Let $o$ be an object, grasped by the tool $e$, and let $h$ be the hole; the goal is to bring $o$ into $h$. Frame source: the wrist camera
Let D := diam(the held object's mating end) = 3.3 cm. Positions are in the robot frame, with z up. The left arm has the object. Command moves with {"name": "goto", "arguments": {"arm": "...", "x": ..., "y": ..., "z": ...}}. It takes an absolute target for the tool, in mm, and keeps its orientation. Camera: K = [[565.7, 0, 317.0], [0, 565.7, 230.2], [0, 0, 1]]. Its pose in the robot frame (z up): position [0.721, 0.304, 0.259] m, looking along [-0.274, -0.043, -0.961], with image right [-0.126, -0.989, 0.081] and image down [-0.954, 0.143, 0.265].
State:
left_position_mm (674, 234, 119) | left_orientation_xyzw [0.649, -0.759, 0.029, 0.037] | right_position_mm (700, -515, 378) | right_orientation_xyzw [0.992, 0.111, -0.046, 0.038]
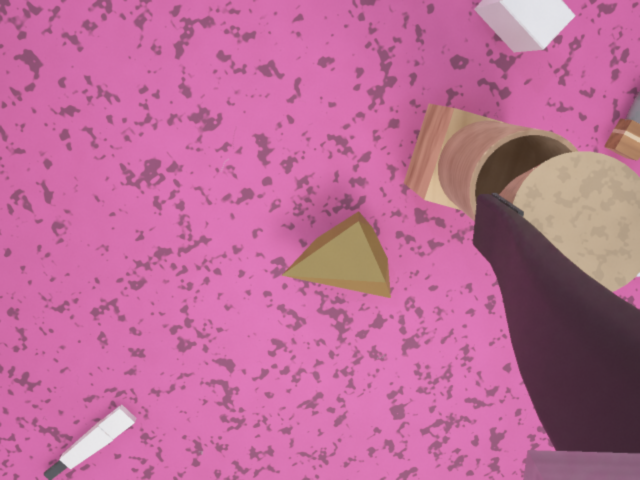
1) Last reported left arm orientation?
[0.649, -0.759, 0.029, 0.037]
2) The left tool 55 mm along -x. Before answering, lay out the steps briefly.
Now at (674, 234, 119)
Move by (-55, 0, 0)
x: 674 - 55 = 619
y: 234 + 0 = 234
z: 119 + 0 = 119
So: {"name": "goto", "arguments": {"arm": "left", "x": 619, "y": 234, "z": 119}}
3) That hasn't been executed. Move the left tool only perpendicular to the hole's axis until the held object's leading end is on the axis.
{"name": "goto", "arguments": {"arm": "left", "x": 685, "y": 231, "z": 119}}
